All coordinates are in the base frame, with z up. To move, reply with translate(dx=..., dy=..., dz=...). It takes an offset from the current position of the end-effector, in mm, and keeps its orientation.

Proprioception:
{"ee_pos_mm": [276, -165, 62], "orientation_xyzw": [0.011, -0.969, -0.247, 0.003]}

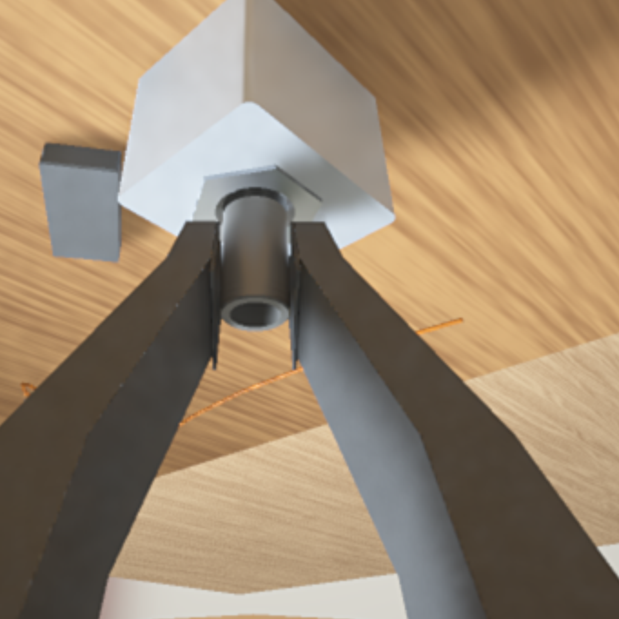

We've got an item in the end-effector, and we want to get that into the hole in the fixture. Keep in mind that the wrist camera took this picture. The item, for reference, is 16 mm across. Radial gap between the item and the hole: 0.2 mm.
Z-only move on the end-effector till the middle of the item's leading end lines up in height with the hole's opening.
translate(dx=0, dy=0, dz=-1)
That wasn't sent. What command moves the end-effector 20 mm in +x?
translate(dx=20, dy=0, dz=0)
